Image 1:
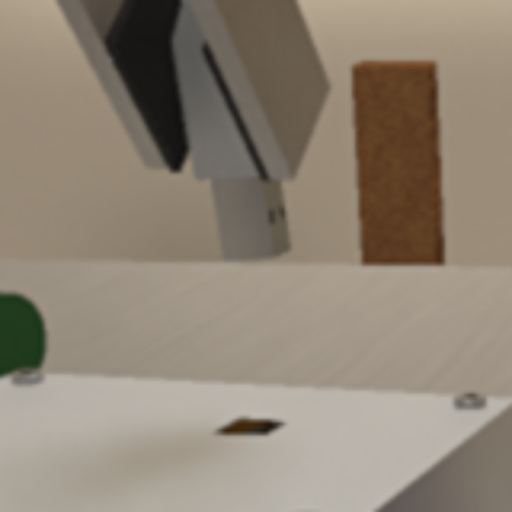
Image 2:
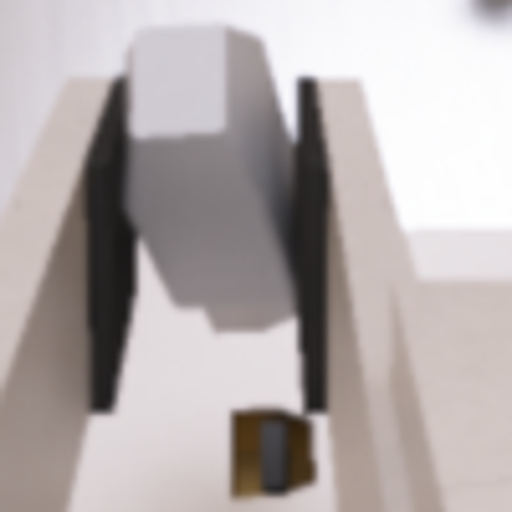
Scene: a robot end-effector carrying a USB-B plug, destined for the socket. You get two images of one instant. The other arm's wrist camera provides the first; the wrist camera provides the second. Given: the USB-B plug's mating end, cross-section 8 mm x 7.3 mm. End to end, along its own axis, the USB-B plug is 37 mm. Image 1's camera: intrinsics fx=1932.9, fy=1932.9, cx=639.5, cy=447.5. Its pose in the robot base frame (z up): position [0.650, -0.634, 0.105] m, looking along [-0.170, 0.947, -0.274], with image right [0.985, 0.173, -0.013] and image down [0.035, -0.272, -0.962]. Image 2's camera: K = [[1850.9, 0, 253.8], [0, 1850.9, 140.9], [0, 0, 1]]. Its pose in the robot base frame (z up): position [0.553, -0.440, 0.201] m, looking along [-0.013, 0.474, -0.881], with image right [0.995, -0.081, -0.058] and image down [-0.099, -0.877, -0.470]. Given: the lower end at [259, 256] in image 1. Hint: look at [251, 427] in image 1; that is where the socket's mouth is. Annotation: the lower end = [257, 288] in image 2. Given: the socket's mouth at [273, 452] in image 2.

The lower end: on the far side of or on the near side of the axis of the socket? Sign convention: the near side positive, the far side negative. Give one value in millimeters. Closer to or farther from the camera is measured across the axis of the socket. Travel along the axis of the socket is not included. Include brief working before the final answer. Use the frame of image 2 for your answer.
Image 2: lower end at [257, 288], socket at [273, 452]
Image 1: lower end at [259, 256], socket at [251, 427]
Let g be the gap along the axis, d the offset away from image 2's camera, and s the offset to the right in image 2
s ≈ 0.8 mm
In image 2 it looks 13.7 mm out along the axis: 0.32 g + 0.95 d - 0.01 s = 13.7
In image 1 it looks 24.1 mm out along the axis: 0.97 g + 0.24 d - 0.08 s = 24.1
Solving: g = 23.3 mm, d = 6.6 mm
So: -6.6

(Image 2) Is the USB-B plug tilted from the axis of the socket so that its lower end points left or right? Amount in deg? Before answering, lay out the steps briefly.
Lower end at [257, 288]
30 mm back along its center line: [196, 125]
If it were straight, that would be at [233, 118]
The difference has a component of 37.6 px left
At about 14.21 px/mm, that's 37.6 / 14.21 = 2.6 mm
Its tail end leans asin(2.6 / 30) = 5° that way, so its lower end points right
So: 5° right

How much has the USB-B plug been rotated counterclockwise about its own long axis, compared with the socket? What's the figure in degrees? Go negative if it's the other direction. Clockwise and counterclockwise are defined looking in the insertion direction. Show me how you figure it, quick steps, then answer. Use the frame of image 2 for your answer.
Across its lower end, its midline runs from [215, 291] to [300, 286]
Matched to the socket, that would run from [215, 291] to [300, 286]
So it's rolled about 0°
So: 0
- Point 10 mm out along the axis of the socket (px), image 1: [246, 358]
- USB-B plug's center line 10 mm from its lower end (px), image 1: [248, 185]
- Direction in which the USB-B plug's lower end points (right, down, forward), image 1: [0.10, 0.96, 0.27]
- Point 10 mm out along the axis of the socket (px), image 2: [267, 416]
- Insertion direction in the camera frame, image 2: [0.06, 0.47, 0.88]
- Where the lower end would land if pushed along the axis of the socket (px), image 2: [271, 386]
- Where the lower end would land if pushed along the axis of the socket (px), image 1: [270, 415]

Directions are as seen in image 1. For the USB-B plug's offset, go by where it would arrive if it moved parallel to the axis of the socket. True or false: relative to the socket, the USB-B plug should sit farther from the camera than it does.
False

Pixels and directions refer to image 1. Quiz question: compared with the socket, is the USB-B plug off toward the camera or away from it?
Away from it

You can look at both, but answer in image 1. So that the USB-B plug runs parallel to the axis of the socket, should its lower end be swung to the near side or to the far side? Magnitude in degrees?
1° to the far side

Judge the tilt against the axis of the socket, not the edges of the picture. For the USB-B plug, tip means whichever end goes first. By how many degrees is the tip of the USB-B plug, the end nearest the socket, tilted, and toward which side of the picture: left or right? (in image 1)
5° to the right

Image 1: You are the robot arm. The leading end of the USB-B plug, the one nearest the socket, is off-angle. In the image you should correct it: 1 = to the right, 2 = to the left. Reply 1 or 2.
2

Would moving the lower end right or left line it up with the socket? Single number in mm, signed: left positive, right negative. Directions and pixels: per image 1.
2.8
